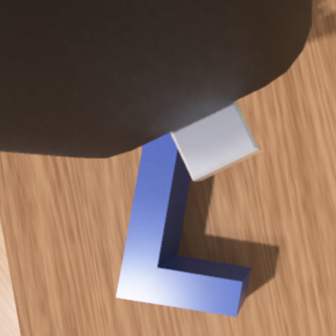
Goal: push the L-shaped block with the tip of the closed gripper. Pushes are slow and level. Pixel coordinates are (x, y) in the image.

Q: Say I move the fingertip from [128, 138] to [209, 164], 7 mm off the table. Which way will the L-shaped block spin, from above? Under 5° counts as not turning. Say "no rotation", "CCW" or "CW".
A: CW
